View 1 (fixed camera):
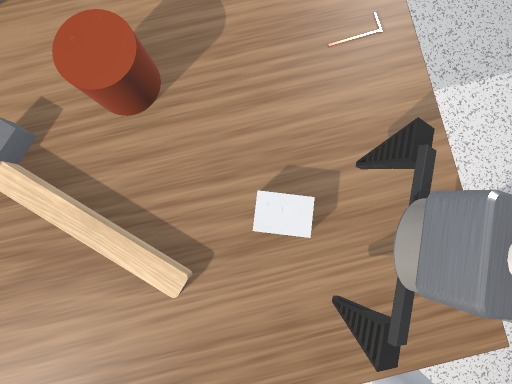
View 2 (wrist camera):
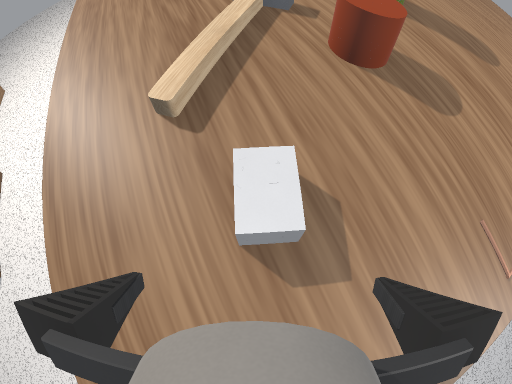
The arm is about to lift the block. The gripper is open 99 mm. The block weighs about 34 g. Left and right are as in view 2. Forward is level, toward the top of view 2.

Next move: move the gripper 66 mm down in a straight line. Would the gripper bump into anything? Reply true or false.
true
